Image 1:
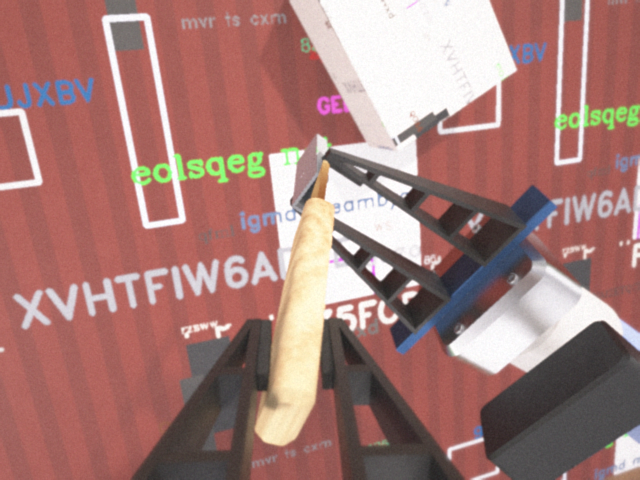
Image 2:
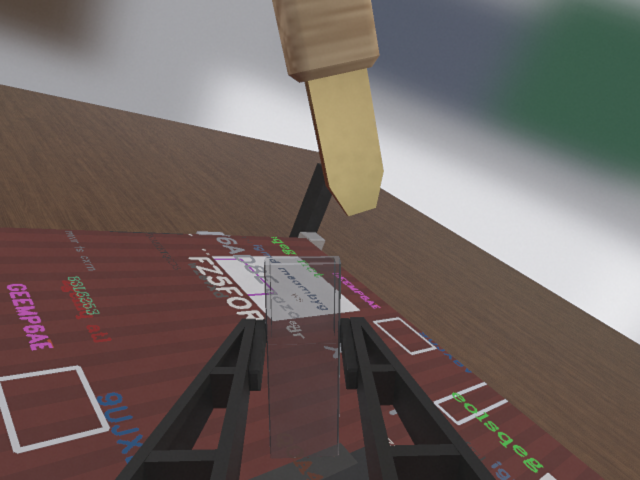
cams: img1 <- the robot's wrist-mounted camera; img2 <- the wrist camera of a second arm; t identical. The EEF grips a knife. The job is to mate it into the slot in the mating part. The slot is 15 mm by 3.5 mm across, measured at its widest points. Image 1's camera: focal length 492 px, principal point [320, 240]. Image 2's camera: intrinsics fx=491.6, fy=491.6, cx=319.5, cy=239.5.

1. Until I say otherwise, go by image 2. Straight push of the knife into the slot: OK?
No. Swing the knife's back end 12 deg right and 3 deg away from the camera, pivoting on its tip. Roll it 18 deg clockwise, as seen from its back end. Move the knife 13.5 mm left and 5.4 mm toward the camera. Then slide it straight in.
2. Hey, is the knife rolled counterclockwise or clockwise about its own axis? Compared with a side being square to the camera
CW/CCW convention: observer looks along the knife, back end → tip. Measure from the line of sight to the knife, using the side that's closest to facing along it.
counterclockwise
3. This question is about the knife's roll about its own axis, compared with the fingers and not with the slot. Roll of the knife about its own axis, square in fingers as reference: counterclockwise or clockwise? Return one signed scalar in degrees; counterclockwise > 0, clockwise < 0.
-15
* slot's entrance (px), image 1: [310, 193]
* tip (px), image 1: [322, 168]
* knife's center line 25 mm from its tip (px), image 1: [315, 210]
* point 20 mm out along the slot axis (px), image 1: [309, 216]
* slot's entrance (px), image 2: [302, 260]
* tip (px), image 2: [361, 211]
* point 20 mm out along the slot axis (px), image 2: [301, 173]
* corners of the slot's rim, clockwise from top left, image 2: [270, 258], [334, 257], [335, 262], [269, 263]
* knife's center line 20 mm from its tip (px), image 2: [345, 125]
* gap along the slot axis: 10.4 mm
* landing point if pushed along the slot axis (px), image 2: [360, 253]
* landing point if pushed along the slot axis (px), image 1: [321, 159]
